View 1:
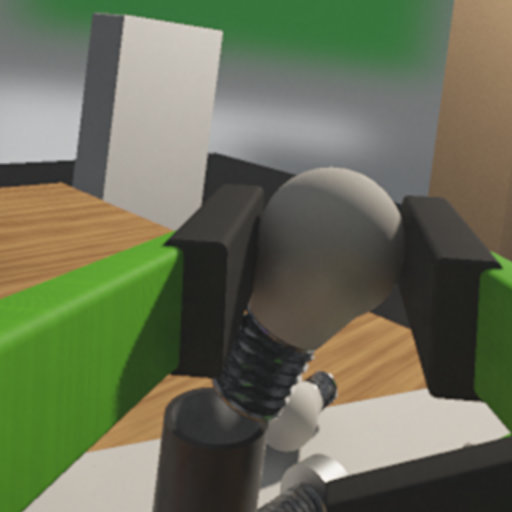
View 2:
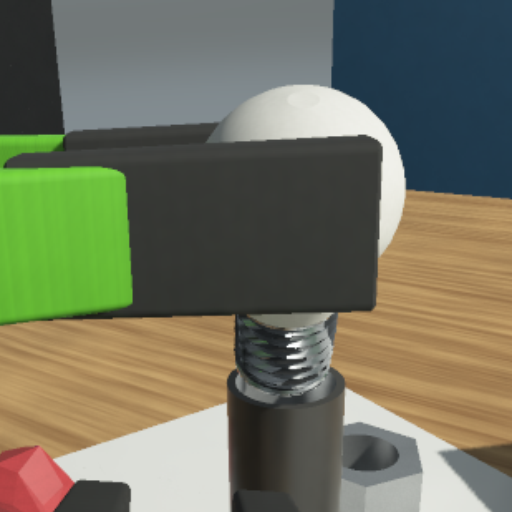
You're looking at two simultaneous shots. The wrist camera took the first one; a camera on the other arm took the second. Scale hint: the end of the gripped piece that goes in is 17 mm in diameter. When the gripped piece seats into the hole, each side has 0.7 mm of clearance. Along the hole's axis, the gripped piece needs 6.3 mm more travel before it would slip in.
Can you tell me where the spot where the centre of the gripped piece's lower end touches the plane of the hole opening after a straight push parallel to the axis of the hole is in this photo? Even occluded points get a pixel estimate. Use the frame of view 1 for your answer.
[240, 423]
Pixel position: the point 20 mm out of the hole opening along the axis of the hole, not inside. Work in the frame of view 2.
[285, 279]
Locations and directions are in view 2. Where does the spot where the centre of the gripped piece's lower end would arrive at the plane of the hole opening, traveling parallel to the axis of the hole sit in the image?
[281, 394]
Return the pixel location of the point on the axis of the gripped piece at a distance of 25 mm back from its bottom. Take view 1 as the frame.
[304, 288]
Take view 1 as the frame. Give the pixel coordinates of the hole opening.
[216, 415]
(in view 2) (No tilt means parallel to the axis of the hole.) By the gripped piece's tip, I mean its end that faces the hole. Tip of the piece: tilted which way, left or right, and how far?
3.0° to the left
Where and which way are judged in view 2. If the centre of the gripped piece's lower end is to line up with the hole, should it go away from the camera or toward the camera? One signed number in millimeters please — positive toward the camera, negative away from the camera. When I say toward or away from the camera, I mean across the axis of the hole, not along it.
-5
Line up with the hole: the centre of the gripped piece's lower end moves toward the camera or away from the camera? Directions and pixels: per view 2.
away
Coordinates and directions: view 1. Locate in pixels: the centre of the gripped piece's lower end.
[244, 393]
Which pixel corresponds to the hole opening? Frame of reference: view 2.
[285, 381]
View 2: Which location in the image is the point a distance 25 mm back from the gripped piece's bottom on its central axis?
[290, 252]
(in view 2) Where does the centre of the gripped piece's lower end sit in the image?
[281, 362]
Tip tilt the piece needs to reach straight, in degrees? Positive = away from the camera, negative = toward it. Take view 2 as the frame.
-21.9°
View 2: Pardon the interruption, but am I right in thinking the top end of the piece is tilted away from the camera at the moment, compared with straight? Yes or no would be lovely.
No
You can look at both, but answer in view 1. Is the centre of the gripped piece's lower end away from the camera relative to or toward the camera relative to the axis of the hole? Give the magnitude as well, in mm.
2 mm toward
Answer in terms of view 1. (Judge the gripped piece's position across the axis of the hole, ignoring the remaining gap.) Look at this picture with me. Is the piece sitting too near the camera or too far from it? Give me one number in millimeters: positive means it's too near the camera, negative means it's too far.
+2 mm
